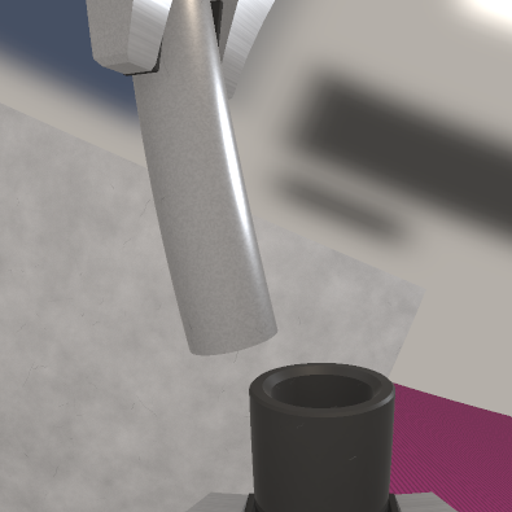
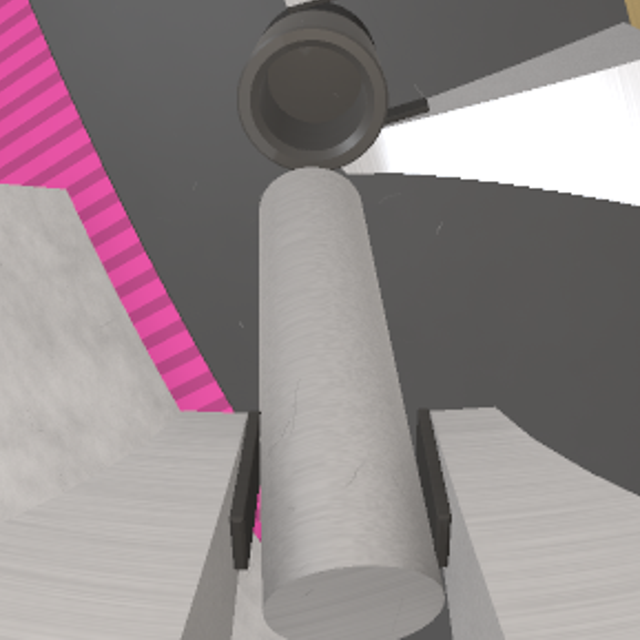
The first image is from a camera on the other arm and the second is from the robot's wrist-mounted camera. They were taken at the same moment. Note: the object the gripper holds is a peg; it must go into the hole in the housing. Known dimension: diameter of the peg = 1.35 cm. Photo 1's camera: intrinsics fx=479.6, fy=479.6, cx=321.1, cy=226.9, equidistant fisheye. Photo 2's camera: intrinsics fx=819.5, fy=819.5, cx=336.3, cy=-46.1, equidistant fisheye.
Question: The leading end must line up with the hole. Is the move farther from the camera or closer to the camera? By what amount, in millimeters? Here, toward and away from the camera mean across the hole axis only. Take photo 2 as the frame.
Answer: closer, 13.7 mm

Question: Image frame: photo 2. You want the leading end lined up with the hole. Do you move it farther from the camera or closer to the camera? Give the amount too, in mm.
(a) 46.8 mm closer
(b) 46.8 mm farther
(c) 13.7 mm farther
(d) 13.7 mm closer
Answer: d

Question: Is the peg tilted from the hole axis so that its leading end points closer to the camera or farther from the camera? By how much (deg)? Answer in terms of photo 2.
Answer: closer, 11°

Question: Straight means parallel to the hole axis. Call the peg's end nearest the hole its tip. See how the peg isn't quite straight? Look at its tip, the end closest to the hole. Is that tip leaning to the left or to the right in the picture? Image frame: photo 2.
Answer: Left
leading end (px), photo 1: [233, 339]
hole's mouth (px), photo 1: [322, 384]
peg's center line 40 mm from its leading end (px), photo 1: [177, 76]
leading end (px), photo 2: [310, 211]
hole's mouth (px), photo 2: [312, 101]
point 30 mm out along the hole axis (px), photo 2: [304, 169]
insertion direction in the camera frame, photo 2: [0.00, -0.05, 1.00]
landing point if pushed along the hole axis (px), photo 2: [311, 198]
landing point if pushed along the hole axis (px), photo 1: [234, 372]
